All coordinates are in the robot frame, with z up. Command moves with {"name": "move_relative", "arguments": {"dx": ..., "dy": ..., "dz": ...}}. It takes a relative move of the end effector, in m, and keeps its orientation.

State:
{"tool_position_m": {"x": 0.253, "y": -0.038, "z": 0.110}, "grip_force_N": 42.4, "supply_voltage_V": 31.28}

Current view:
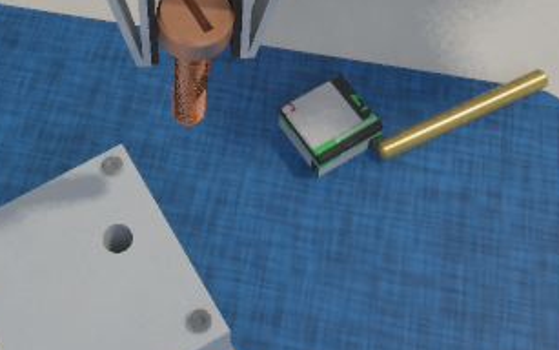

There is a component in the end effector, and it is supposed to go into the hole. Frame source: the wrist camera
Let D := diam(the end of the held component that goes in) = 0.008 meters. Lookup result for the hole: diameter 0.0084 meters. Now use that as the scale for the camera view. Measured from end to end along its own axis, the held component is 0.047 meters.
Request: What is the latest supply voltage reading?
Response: 31.28 V
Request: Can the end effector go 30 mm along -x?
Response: {"name": "move_relative", "arguments": {"dx": -0.030, "dy": 0.000, "dz": 0.000}}
